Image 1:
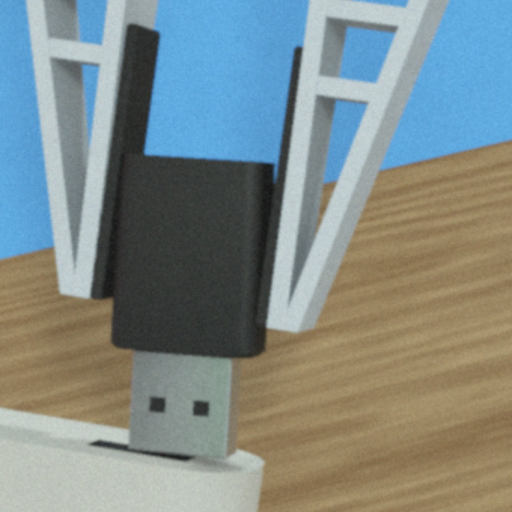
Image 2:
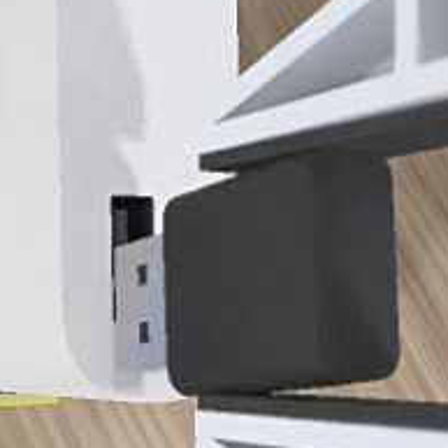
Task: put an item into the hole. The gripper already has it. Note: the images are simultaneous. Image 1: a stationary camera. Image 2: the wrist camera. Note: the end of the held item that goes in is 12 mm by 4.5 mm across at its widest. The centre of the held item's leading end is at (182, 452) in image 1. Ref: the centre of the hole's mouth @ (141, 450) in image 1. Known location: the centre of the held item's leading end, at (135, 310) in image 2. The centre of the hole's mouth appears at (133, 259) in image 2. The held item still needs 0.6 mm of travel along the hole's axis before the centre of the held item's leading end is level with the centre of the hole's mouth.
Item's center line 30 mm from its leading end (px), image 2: (319, 271)
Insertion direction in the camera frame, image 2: [-0.49, -0.01, 0.87]
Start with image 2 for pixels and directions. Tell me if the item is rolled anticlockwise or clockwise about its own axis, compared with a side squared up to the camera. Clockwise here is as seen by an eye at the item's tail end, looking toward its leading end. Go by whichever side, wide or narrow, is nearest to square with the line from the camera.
Clockwise
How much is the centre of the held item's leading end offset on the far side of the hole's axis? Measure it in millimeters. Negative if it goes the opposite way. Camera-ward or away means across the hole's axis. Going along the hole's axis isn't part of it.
-0.5
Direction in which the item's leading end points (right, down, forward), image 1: [-0.06, 1.00, 0.05]
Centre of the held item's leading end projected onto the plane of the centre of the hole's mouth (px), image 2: (132, 310)
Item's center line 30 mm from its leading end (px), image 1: (196, 198)
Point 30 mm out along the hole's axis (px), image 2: (317, 239)
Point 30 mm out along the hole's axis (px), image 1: (176, 199)
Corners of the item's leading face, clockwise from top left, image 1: (127, 450), (139, 445), (236, 454), (226, 459)
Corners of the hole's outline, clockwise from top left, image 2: (110, 194), (153, 196), (156, 322), (112, 323)
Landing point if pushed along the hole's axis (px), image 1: (181, 457)
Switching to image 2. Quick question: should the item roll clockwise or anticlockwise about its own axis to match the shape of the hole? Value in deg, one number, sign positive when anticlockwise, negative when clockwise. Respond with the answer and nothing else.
1.7
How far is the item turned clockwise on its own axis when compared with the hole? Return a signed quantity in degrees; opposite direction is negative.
1.7
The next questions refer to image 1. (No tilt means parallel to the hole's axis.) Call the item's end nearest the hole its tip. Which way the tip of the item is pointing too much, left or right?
It points too much to the right.
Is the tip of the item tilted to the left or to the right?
The tip is tilted to the right.
